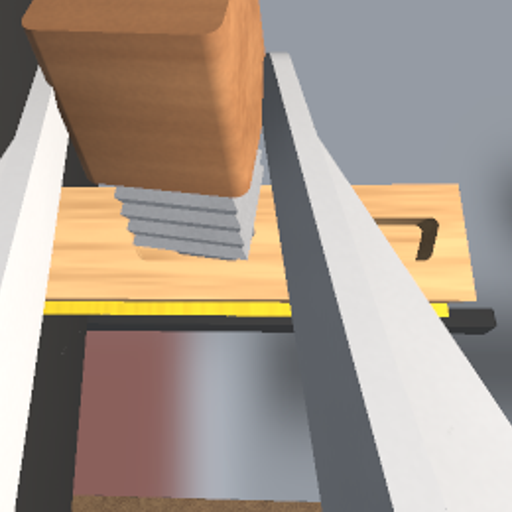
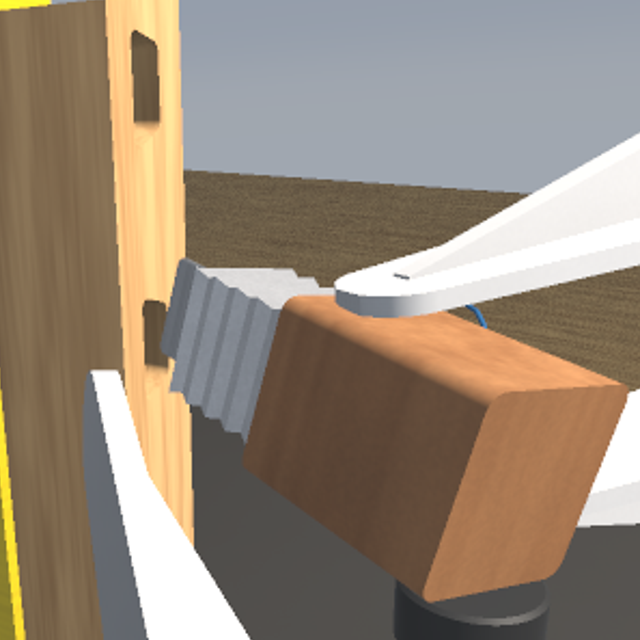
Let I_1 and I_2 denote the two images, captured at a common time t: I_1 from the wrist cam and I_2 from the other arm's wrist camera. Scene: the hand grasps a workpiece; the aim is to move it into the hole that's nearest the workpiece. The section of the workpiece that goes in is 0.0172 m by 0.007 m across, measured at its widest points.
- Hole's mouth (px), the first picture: [172, 239]
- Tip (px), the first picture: [209, 242]
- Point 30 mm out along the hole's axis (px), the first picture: [159, 219]
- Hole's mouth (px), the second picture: [156, 345]
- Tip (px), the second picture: [184, 304]
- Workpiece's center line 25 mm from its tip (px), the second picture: [282, 358]
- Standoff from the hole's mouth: 5 mm
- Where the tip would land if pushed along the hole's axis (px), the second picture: [158, 301]
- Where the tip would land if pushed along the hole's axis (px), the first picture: [210, 245]
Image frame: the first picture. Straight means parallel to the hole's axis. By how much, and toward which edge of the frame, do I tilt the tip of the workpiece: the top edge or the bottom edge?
26° toward the top edge
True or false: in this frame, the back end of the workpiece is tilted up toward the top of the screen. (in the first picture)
True
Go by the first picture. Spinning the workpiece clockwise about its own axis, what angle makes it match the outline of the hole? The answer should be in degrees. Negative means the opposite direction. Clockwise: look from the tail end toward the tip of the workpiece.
-10
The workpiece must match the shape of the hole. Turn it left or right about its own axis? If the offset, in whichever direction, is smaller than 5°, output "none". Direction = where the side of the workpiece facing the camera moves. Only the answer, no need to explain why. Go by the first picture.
Right
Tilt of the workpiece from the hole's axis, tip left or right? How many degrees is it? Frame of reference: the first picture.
6° right
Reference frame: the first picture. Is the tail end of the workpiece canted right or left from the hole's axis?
Left
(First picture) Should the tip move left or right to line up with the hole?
Left
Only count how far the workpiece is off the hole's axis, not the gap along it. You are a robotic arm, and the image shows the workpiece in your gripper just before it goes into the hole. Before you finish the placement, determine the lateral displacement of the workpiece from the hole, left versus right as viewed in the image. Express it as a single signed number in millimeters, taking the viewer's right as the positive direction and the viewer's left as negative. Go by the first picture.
+8 mm
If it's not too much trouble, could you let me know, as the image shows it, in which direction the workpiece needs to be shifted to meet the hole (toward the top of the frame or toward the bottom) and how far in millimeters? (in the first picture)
Toward the top of the frame, 1 mm
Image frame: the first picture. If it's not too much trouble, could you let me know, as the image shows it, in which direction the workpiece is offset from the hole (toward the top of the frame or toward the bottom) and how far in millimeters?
Toward the bottom of the frame, 1 mm
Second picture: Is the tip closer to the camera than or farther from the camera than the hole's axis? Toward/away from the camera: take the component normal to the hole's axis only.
Closer
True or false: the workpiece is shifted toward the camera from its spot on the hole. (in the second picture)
True
